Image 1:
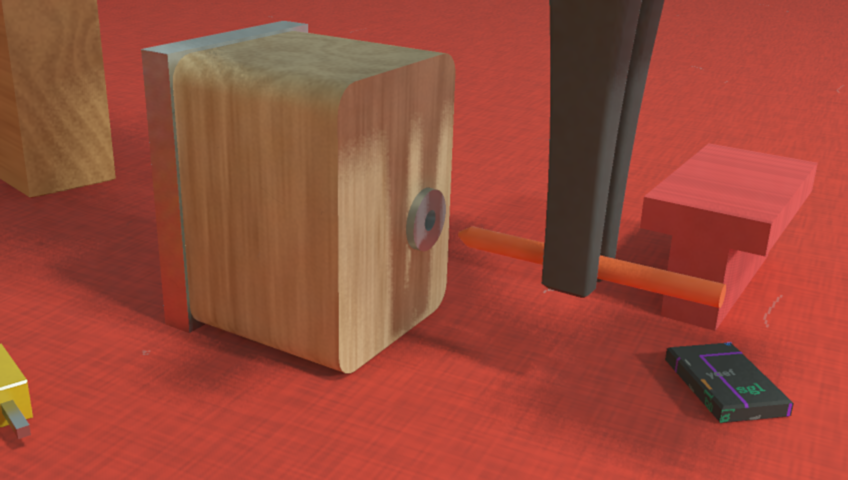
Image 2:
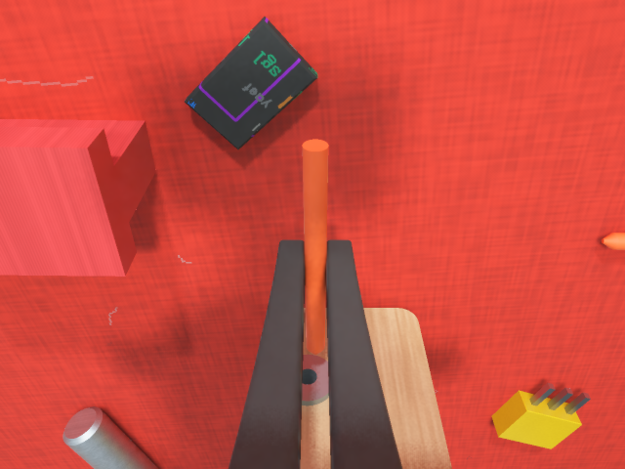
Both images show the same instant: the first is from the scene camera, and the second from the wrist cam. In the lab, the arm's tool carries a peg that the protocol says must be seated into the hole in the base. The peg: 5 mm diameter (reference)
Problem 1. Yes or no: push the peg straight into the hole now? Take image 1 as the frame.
No. Move the peg 1.5 mm toward the top of the picture and 1.7 mm further from the camera. Then slide it straight in.
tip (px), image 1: [459, 234]
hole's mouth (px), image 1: [430, 220]
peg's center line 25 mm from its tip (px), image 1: [557, 257]
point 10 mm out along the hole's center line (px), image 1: [466, 229]
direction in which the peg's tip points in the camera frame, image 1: [-0.86, -0.21, 0.47]
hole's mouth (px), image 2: [307, 376]
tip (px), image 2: [315, 353]
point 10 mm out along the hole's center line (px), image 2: [307, 353]
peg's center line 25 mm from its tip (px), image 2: [315, 285]
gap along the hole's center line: 9.3 mm
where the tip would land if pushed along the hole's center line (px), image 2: [315, 374]
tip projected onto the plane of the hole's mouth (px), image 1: [425, 225]
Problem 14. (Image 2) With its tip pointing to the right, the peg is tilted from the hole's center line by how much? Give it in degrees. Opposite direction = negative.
0
